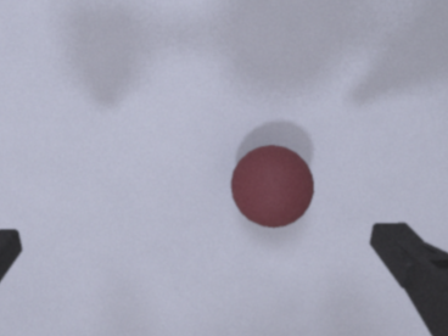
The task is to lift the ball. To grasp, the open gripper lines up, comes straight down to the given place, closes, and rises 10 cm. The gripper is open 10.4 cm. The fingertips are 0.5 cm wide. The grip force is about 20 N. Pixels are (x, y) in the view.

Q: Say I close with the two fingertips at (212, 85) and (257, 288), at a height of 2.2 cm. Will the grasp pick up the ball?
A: No.
